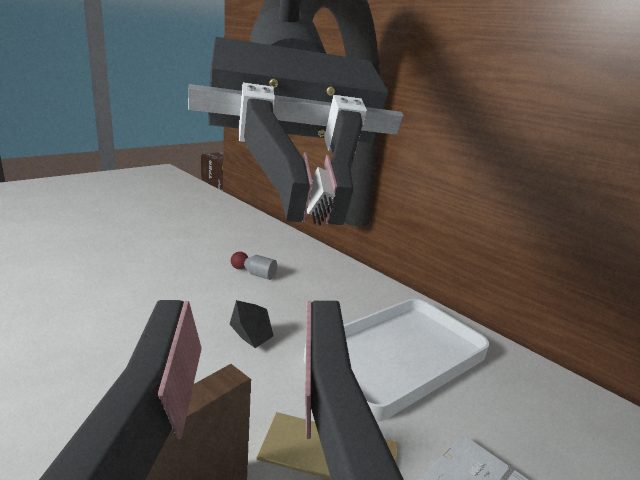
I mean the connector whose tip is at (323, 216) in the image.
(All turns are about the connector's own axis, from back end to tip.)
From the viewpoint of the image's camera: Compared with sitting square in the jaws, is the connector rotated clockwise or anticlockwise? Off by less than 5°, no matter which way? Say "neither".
Clockwise

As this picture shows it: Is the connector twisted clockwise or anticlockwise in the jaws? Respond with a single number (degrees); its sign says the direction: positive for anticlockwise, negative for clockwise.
-19
